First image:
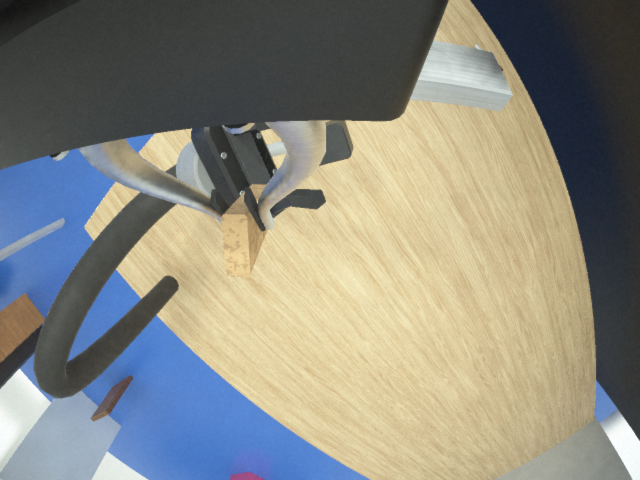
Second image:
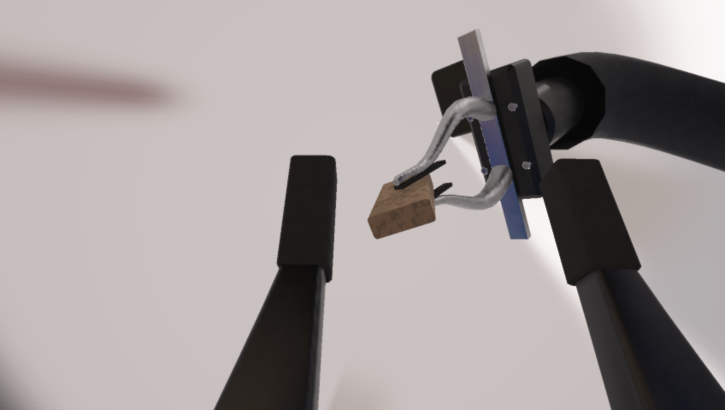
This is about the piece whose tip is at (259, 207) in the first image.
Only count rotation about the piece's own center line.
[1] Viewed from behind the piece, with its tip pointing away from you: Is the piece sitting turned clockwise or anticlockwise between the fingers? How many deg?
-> 3° clockwise
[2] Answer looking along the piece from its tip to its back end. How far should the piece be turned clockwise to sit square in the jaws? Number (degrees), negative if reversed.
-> 3
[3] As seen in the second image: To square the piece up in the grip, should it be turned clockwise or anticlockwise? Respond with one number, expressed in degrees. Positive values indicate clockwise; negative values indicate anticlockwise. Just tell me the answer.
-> 3
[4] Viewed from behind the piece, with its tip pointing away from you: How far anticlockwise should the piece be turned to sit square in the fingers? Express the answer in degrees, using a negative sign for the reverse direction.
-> 3
